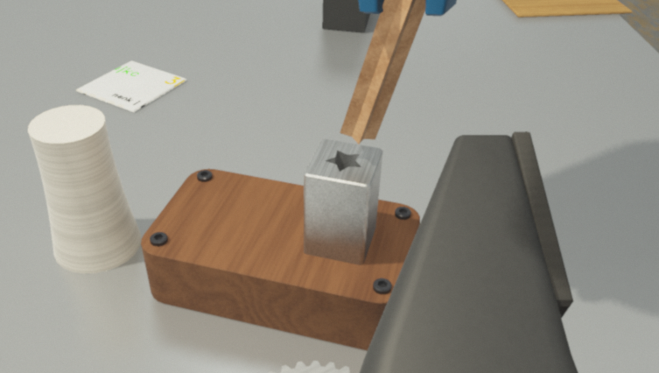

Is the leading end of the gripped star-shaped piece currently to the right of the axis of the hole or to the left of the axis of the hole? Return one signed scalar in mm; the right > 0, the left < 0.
3
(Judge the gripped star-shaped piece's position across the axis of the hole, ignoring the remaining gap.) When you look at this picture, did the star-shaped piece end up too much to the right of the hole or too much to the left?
right
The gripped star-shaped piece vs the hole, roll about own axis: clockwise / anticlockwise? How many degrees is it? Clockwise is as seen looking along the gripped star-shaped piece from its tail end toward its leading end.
18.6° anticlockwise
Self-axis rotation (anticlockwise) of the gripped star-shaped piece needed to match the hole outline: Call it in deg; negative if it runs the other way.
-18.6
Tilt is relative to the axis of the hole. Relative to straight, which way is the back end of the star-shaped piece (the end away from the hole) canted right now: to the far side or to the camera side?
Camera side
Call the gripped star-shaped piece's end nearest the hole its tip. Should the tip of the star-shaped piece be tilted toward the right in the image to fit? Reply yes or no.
yes
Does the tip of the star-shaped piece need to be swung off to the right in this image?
Yes.
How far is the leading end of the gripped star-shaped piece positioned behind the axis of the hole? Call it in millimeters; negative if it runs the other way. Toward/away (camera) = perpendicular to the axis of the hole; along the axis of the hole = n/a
3
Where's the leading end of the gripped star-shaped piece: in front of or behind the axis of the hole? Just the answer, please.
Behind
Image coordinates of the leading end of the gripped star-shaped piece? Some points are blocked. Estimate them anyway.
[356, 133]
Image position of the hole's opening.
[344, 160]
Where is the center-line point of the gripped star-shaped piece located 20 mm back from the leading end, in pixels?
[381, 65]
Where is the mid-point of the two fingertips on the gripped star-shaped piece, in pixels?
[409, 10]
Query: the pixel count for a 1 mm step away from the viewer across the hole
2.2
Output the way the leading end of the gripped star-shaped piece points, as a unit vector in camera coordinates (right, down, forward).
[-0.25, 0.72, 0.64]
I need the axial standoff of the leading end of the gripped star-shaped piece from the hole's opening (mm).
7
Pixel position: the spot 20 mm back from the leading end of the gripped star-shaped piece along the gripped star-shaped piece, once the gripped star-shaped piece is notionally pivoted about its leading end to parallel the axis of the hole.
[361, 60]
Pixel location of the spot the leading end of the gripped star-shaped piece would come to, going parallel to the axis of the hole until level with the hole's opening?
[355, 155]
